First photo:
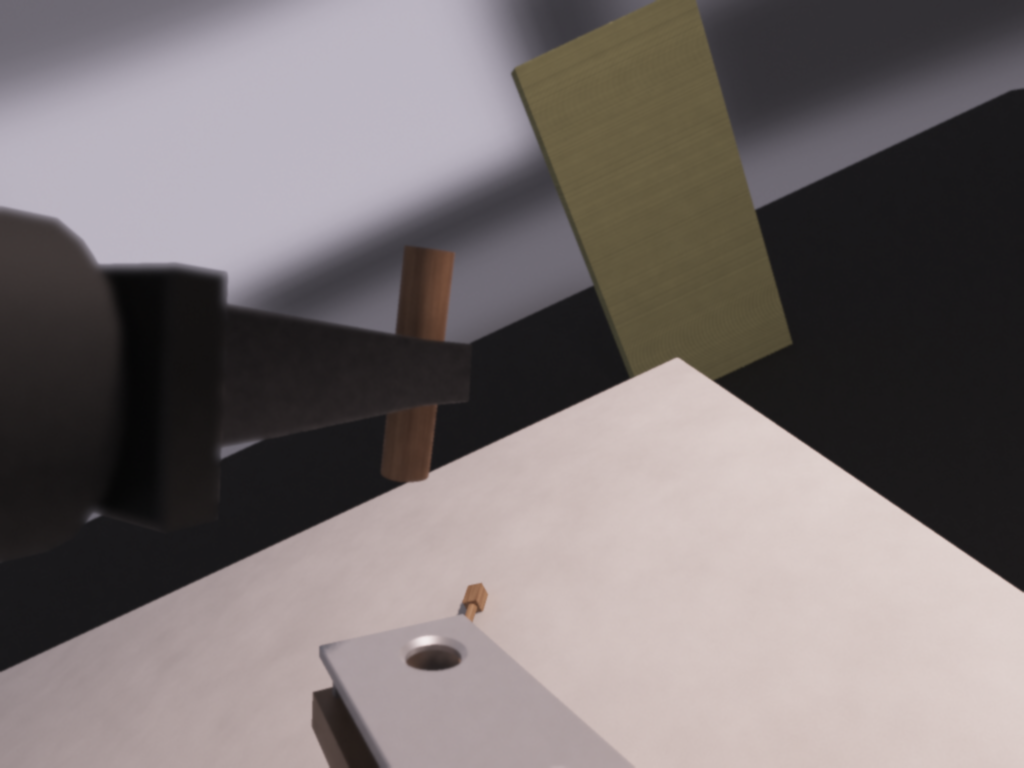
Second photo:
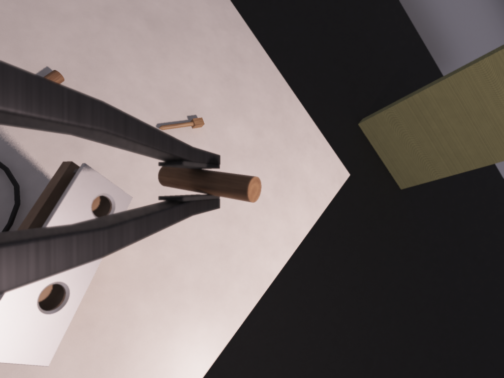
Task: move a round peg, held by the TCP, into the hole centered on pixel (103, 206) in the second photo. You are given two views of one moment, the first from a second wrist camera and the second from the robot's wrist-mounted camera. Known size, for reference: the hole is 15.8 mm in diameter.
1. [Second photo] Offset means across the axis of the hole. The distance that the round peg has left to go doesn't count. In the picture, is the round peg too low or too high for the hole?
It's too high in the picture.
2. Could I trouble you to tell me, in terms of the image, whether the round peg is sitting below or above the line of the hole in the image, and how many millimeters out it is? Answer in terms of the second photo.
Above, 22.2 mm
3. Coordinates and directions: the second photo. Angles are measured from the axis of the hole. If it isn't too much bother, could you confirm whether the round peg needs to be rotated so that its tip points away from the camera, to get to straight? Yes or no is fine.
No
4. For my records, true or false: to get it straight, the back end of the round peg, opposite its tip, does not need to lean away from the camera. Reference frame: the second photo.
False
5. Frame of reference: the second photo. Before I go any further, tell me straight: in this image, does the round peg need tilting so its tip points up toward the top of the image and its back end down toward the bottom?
No
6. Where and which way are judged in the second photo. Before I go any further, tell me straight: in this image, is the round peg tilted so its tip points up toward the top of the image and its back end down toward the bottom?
Yes
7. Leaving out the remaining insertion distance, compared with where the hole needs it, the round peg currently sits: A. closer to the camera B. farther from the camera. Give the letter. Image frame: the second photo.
B
